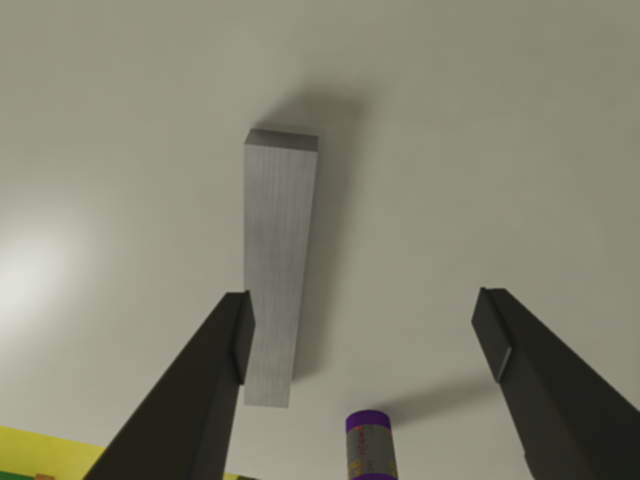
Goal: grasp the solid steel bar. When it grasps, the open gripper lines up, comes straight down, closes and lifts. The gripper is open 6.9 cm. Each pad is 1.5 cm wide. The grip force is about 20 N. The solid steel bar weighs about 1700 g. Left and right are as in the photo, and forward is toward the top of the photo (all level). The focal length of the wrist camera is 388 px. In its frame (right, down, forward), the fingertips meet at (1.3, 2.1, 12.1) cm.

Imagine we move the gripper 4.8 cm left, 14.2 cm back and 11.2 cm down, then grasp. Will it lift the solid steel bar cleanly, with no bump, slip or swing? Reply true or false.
false

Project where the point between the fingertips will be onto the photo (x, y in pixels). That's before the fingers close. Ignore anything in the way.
(276, 334)

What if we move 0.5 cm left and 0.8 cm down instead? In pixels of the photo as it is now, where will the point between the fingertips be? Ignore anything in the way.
(345, 287)

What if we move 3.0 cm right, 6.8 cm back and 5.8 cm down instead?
(402, 319)
